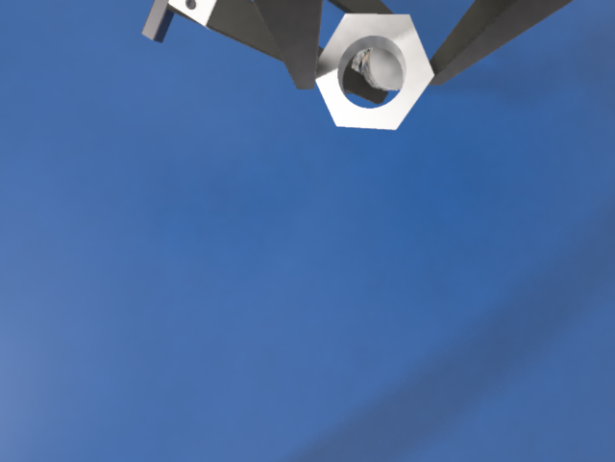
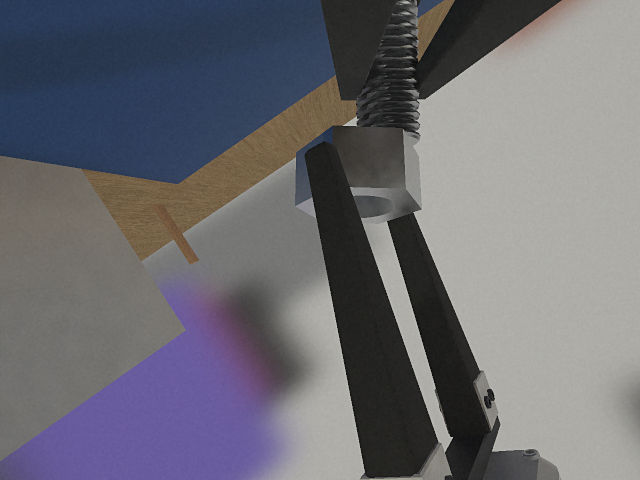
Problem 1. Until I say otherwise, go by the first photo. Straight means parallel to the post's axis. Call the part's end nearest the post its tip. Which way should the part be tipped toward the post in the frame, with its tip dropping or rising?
rising
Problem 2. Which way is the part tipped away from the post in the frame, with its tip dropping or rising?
dropping
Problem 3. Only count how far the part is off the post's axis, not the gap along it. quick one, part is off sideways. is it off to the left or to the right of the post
to the left
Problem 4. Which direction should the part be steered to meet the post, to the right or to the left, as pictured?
It should be steered to the right.
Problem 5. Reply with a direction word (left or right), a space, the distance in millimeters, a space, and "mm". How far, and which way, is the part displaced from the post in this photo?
left 10 mm
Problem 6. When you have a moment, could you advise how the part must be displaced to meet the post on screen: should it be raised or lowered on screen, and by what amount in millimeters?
Raised, 8 mm
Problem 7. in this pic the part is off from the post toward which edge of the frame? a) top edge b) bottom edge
b
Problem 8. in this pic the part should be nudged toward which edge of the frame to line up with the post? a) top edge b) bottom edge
a
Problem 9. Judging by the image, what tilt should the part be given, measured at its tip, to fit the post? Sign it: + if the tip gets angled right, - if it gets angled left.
-12°
